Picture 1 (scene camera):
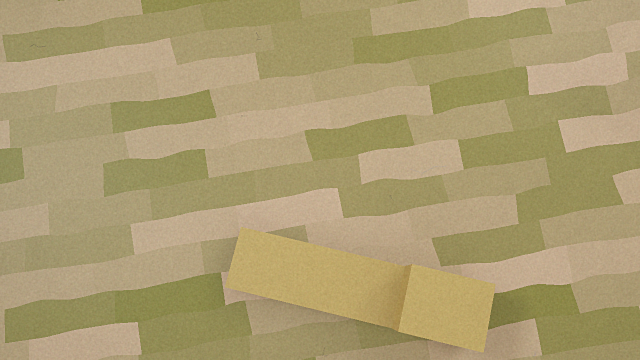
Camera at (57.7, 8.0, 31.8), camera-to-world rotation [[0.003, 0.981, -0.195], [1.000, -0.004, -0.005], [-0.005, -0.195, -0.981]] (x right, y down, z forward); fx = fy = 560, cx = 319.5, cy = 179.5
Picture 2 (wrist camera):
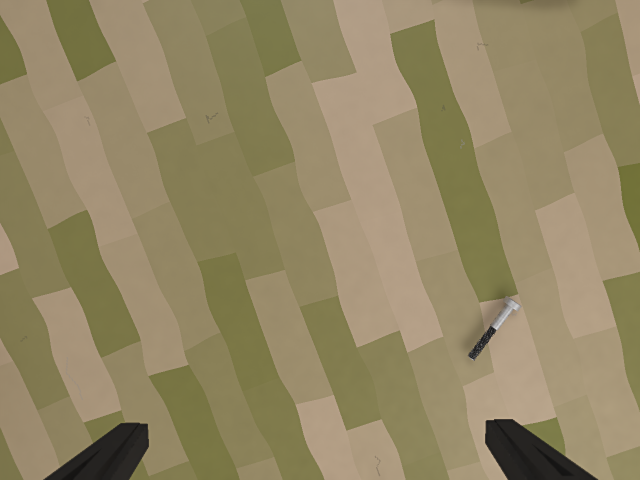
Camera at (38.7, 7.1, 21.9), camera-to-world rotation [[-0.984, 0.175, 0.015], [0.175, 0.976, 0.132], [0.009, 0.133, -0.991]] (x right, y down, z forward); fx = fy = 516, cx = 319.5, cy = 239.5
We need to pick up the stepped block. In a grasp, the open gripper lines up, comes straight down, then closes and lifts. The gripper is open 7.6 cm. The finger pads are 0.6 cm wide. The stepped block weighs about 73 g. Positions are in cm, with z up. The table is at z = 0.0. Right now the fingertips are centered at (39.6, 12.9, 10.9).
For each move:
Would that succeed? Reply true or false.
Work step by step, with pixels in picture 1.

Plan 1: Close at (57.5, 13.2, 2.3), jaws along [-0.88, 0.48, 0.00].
Open fingertips: (389, 353) and (455, 221)
Their height above the table: 2.3 cm
Way in: clear.
The fingers overlap it by 1.2 cm from their tips.
Width at the pads: 3.6 cm
Once gripped, the pads press on it about 15° from head-on.
Weight: about 73 g
Center of mass: (390, 294), 1.2 cm horizontally from the middle of where it's gripped
The pads can hold that.
Answer: true
